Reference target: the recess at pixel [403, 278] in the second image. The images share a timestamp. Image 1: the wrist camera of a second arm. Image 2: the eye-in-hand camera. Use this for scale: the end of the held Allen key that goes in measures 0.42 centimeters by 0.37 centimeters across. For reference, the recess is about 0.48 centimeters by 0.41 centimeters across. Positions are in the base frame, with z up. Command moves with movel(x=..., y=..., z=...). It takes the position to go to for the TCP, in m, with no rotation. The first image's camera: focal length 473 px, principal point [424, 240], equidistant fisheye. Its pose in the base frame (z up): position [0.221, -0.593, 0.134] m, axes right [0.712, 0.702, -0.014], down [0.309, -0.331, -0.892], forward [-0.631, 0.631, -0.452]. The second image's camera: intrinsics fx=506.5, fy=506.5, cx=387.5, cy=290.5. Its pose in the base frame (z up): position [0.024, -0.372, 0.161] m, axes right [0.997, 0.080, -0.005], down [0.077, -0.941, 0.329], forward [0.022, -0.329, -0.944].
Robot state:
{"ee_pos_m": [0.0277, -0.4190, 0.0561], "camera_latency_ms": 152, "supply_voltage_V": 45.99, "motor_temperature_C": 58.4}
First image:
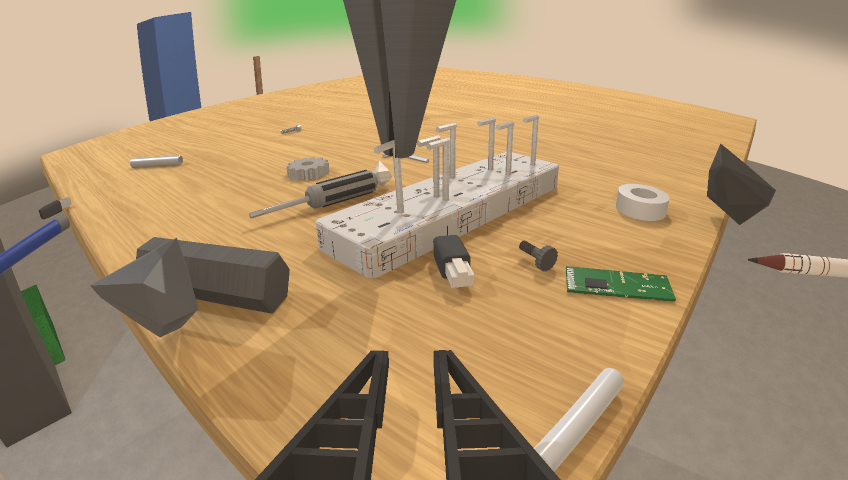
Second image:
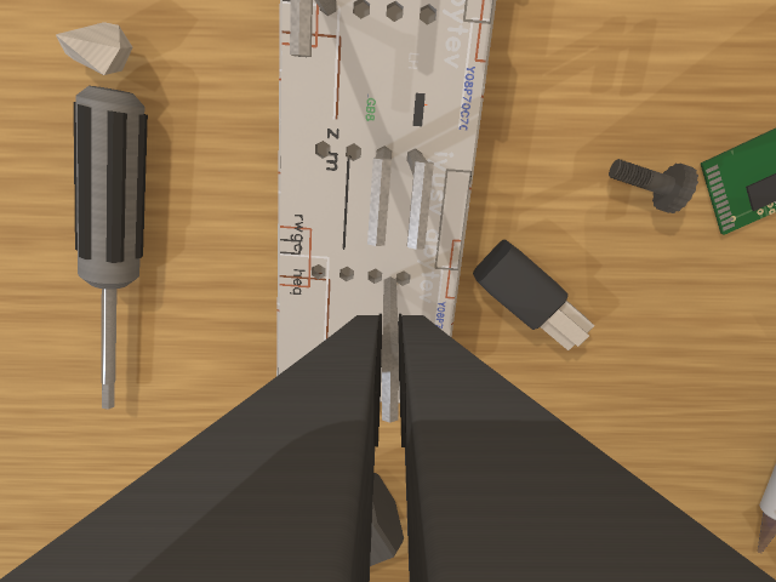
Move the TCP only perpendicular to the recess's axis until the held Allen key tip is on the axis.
movel(x=0.0314, y=-0.4178, z=0.0561)
